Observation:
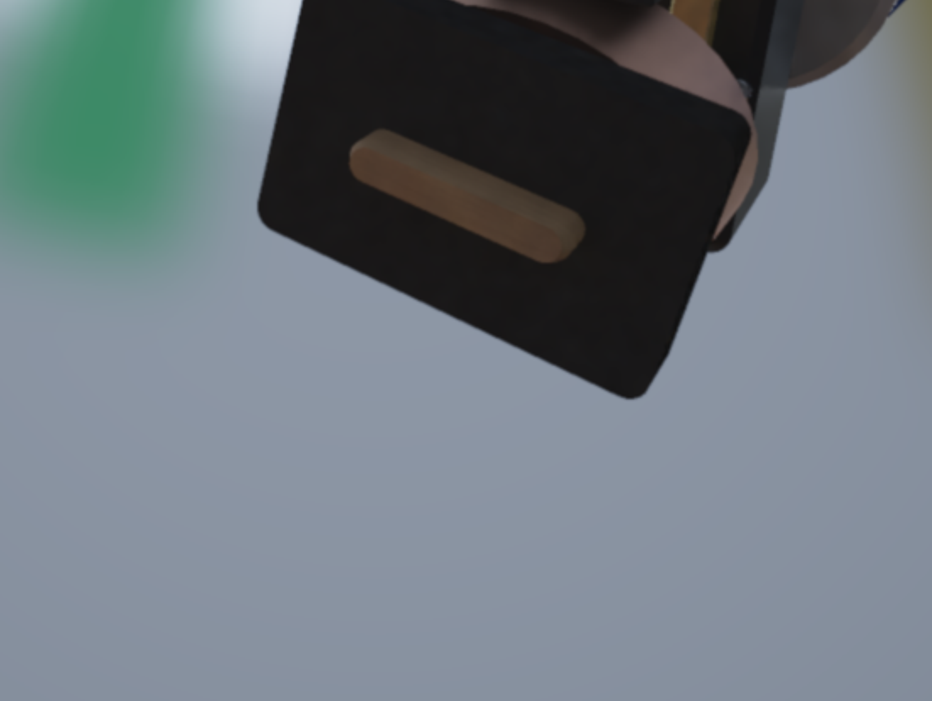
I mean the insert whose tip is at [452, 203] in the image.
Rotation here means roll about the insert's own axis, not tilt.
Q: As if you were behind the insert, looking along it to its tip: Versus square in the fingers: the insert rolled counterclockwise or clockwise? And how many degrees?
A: counterclockwise, 9°

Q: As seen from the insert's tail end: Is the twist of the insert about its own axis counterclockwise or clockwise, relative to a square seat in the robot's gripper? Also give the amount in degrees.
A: counterclockwise, 9°

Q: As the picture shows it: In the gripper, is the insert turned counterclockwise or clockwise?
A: clockwise
